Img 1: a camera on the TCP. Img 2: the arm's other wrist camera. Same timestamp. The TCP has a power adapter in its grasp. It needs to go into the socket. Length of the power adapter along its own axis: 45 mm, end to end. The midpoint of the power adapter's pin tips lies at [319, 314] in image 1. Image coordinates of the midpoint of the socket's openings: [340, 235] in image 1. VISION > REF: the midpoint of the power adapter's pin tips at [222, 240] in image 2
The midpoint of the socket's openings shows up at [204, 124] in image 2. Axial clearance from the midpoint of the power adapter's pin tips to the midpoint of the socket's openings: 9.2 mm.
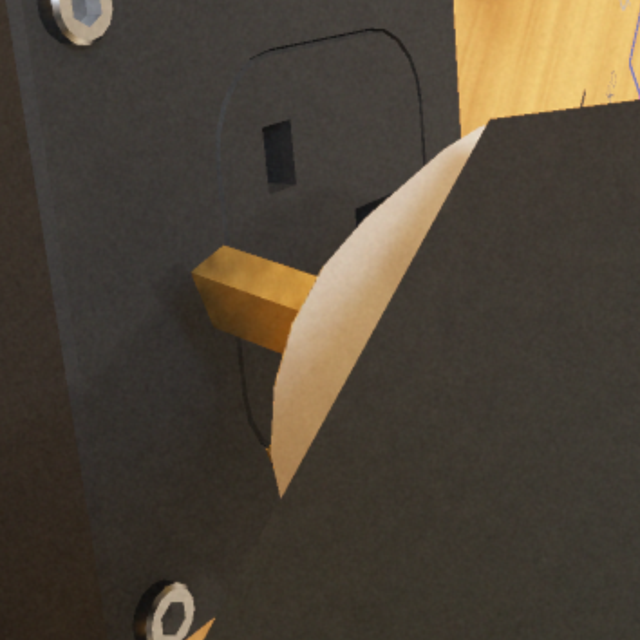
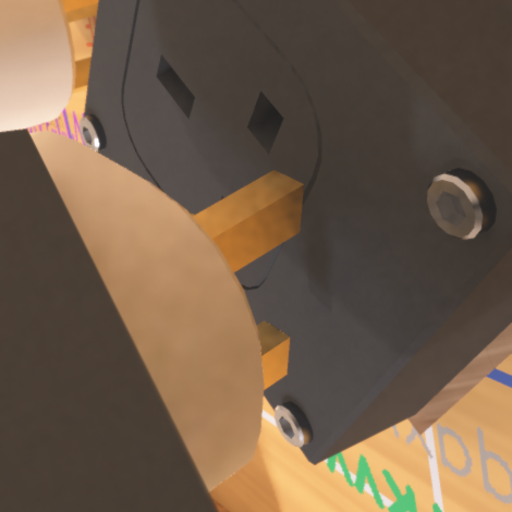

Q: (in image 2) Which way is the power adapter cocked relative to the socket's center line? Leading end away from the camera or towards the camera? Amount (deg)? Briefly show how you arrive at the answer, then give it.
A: If it were straight, the power adapter would be seen about 64° from end-on
It's seen about 55° from end-on
Its back end leans 64 - 55 = 9° towards the camera, so its leading end points away from the camera
=> 9° away
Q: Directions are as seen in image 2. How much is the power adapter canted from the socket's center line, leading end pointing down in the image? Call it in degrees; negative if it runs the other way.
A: -5
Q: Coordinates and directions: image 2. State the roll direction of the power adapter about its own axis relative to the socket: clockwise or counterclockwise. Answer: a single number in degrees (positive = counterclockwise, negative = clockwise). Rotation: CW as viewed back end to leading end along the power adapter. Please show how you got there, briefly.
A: Across its leading end, its midline runs from [157, 202] to [297, 285]
Matched to the socket, that would run from [161, 177] to [289, 309]
So it's rolled about 22° counterclockwise
=> 22
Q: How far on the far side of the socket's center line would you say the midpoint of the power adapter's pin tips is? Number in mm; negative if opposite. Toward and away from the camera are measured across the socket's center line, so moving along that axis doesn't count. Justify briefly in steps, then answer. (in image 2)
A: Image 2: leading end at [222, 240], socket at [204, 124]
Image 1: leading end at [319, 314], socket at [340, 235]
Let g be the gap along the axis, d the offset away from image 2's camera, and s the offset downward in image 2
s ≈ 14.6 mm
In image 2 it looks 3.1 mm out along the axis: 0.89 g + 0.46 d - 0.03 s = 3.1
In image 1 it looks 7.9 mm across the axis (down is positive): -0.99 d - 0.16 s = 7.9
Solving: g = 9.3 mm, d = -10.3 mm
=> -10.3
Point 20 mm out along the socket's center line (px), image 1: [498, 251]
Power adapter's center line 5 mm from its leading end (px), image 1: [357, 328]
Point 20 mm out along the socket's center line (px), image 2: [73, 178]
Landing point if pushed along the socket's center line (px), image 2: [286, 213]
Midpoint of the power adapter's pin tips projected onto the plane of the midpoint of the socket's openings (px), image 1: [243, 304]
